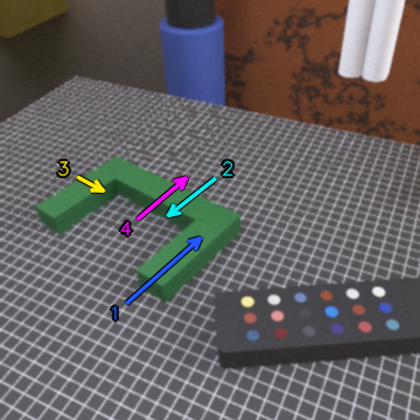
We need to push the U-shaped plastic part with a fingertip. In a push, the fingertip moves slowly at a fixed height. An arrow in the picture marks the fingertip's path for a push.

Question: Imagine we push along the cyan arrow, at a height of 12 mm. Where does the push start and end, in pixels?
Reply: From (214, 179) to (169, 215)

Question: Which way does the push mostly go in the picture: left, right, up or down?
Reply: left

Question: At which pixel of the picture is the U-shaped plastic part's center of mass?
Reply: (146, 211)

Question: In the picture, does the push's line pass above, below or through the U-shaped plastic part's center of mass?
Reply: Below it

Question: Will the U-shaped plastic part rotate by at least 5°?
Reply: Yes.
